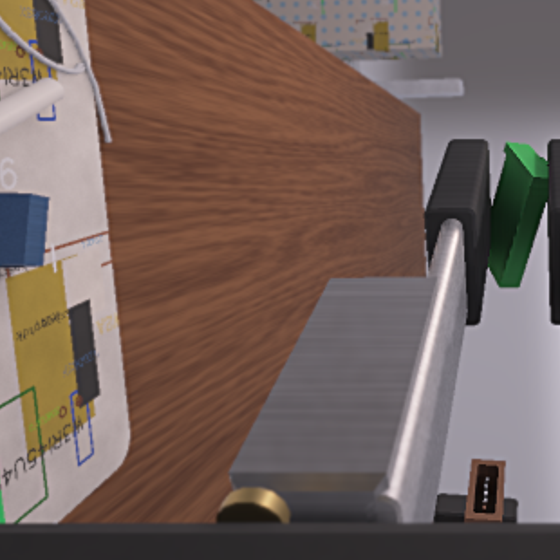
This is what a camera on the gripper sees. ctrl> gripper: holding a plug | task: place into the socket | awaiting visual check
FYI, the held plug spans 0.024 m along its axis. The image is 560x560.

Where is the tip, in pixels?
(498, 269)

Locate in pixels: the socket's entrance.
(486, 488)

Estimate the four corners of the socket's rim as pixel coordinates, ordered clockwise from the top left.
(477, 464), (498, 465), (495, 514), (472, 512)

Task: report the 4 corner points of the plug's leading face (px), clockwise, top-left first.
(478, 250), (498, 251), (520, 288), (498, 288)

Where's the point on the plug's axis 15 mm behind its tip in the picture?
(518, 203)

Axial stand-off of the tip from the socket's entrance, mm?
58 mm

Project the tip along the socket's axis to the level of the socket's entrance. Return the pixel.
(481, 484)

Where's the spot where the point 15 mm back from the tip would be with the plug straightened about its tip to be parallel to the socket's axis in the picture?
(503, 201)

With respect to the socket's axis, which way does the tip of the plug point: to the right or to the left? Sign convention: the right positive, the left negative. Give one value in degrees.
-11

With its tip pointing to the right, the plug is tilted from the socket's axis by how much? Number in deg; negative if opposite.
-11

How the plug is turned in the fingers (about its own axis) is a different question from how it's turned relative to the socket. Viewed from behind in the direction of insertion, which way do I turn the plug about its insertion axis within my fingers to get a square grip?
Clockwise

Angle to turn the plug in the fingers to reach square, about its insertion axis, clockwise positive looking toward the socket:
+23°

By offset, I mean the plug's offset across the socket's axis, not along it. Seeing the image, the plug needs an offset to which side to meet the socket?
The right

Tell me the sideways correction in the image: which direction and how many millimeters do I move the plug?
Right, 1 mm

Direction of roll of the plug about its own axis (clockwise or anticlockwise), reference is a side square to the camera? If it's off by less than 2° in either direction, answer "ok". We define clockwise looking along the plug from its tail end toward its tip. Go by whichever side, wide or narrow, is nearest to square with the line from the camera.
Anticlockwise

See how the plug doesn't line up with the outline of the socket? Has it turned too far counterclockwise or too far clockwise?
counterclockwise

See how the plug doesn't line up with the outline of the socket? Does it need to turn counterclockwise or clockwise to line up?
clockwise

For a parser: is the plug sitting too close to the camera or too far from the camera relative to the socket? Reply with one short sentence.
It is too far from the camera.
